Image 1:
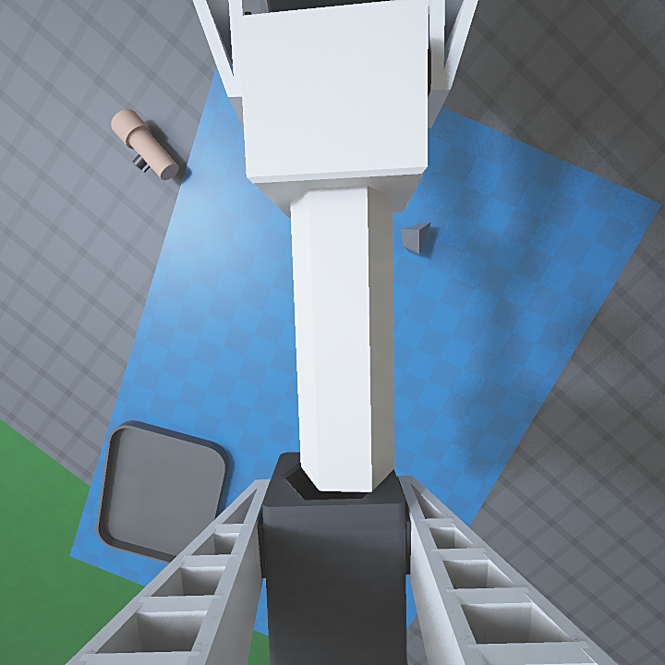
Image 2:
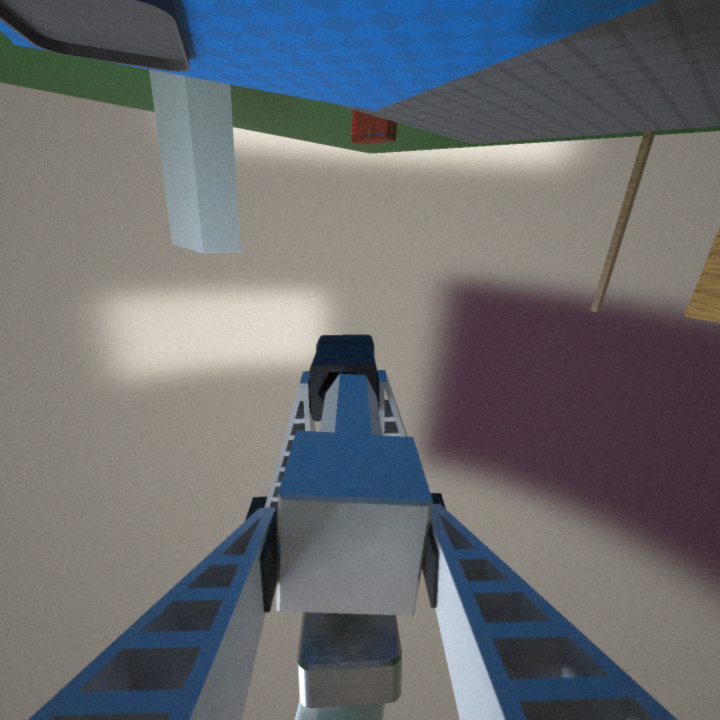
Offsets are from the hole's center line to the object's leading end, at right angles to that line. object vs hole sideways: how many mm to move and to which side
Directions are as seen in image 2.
4.0 mm, left
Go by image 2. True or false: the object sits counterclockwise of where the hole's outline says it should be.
False.
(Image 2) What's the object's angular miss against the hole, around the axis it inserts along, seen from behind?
4.8 degrees clockwise
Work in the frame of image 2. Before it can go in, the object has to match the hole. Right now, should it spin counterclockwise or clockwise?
counterclockwise
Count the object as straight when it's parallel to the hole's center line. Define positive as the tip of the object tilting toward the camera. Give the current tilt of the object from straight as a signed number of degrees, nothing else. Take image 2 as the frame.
2.4
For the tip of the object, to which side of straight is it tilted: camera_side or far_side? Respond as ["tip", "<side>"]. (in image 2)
["tip", "camera_side"]
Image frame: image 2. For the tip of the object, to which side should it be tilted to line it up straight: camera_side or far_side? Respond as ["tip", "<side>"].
["tip", "far_side"]
